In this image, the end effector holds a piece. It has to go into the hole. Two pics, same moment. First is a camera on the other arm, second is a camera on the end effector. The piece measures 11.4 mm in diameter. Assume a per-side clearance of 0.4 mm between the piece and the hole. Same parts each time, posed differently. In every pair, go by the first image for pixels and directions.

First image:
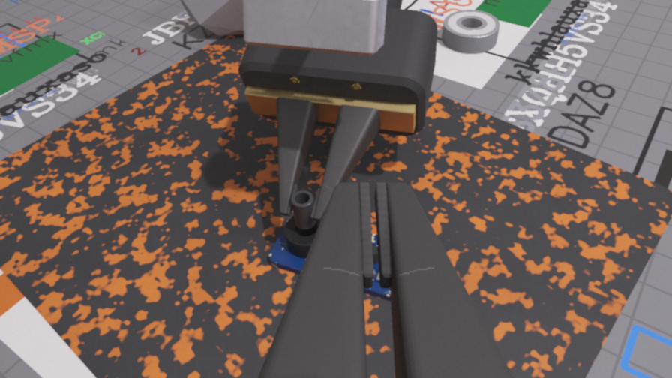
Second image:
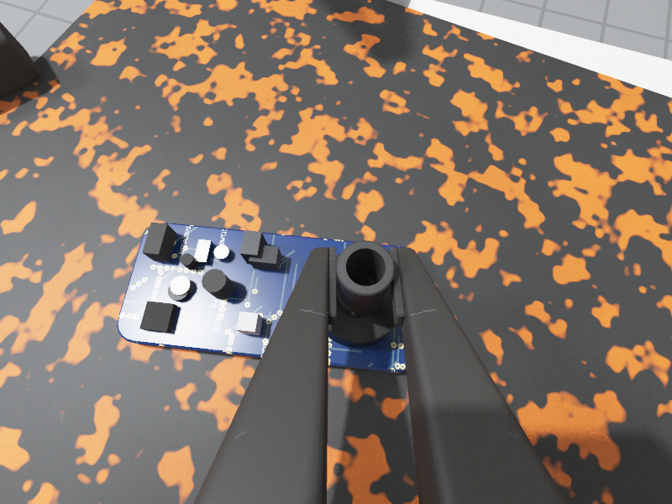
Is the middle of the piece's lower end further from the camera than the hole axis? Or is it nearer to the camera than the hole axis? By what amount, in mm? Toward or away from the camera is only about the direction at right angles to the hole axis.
0 mm
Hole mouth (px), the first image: x=306, y=227
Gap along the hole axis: 5 mm

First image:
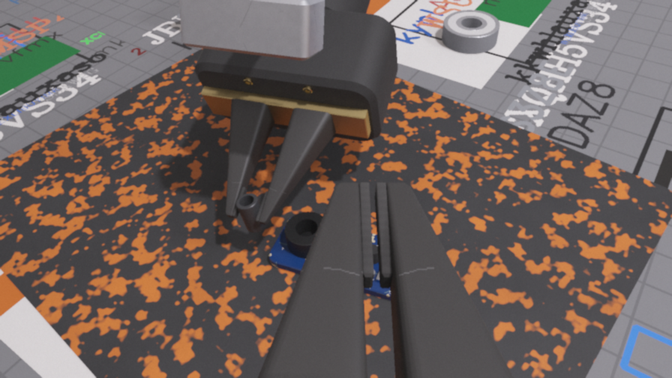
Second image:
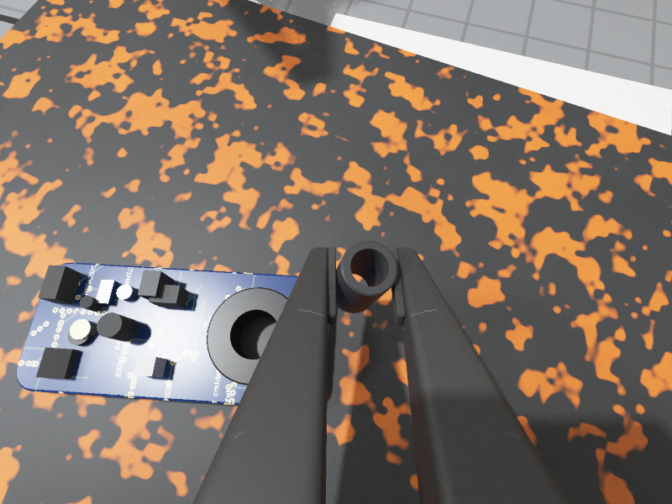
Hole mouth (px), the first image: x=306, y=227
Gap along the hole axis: 6 mm

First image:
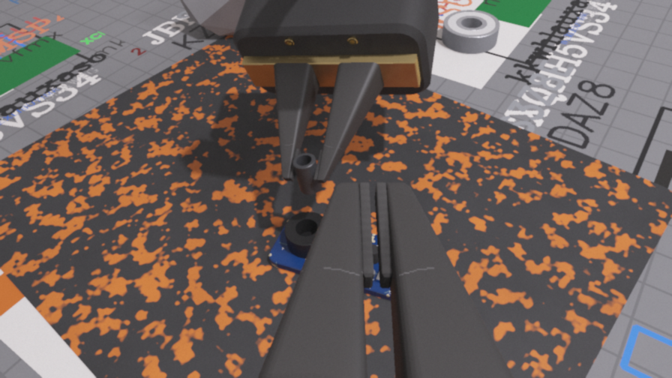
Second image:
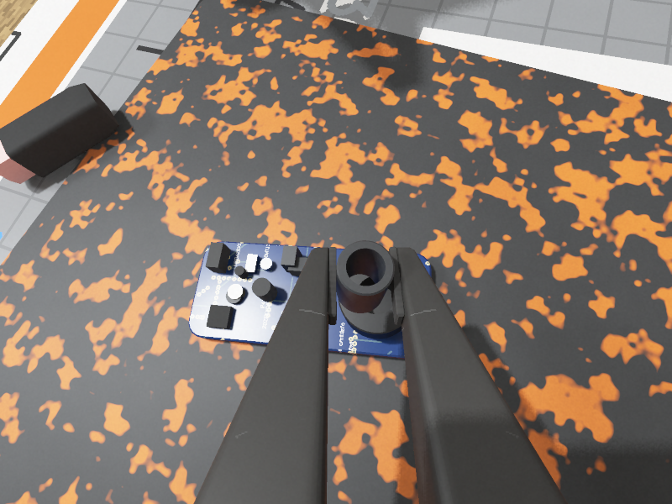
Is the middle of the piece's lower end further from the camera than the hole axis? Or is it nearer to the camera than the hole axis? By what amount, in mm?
Further, 4 mm
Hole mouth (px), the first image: x=306, y=227
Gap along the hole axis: 27 mm

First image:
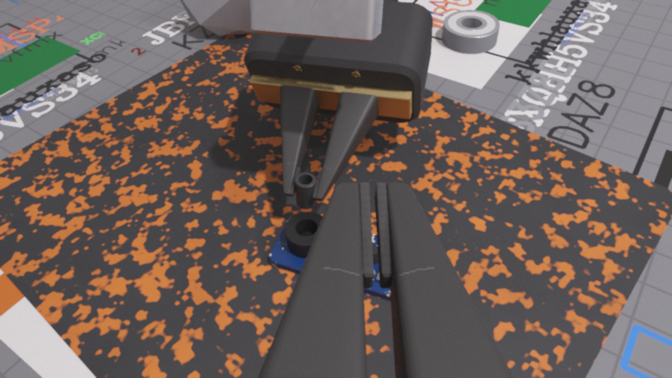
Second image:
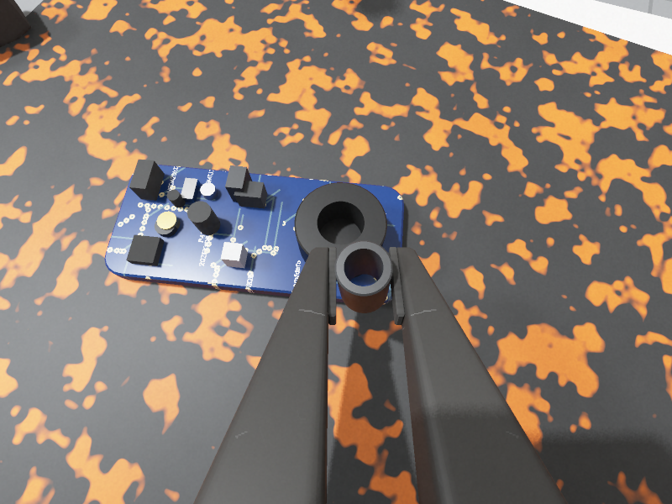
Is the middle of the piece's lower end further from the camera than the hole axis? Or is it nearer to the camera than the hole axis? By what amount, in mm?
Further, 19 mm
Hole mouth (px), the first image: x=306, y=227
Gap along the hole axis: 1 mm

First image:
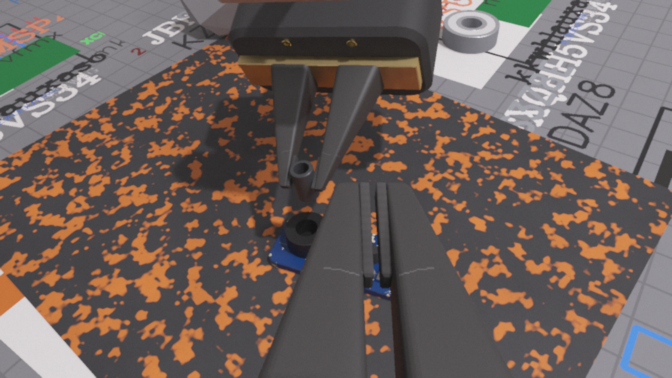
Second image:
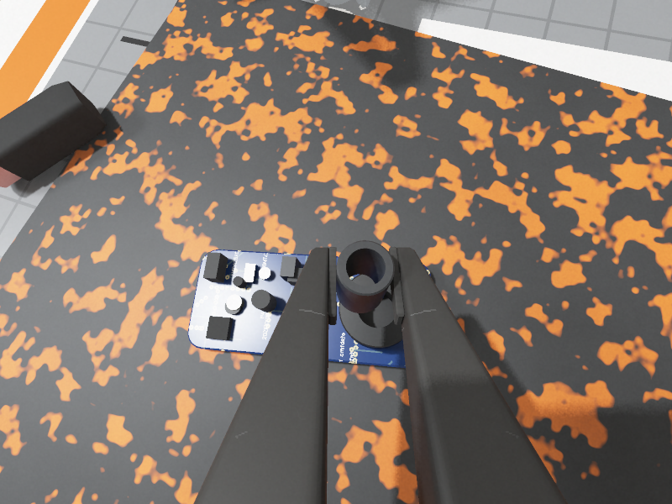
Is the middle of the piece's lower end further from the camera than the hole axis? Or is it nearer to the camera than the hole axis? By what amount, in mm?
Nearer, 2 mm
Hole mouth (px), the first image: x=306, y=227
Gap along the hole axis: 28 mm
